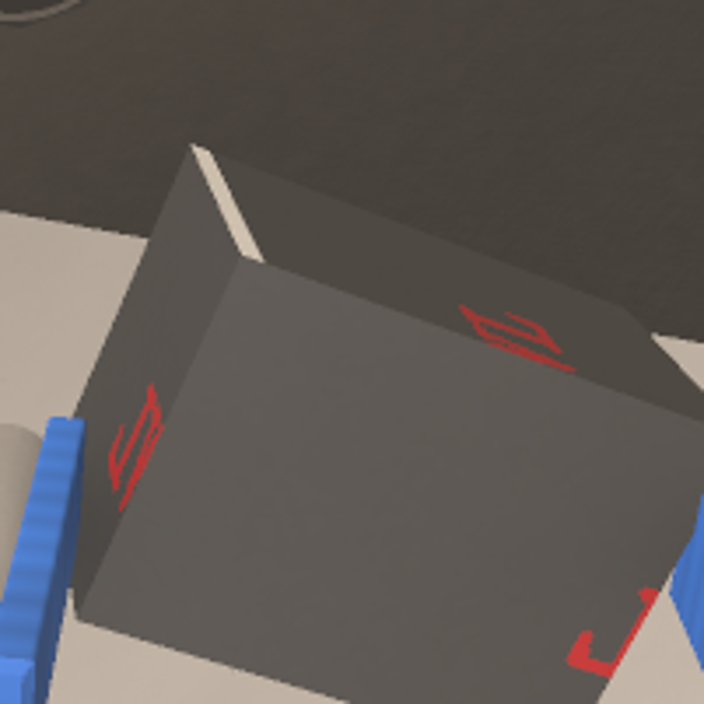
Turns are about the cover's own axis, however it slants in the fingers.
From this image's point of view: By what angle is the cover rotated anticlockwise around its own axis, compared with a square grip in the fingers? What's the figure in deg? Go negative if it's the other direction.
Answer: -19
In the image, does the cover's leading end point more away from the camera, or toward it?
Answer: Away
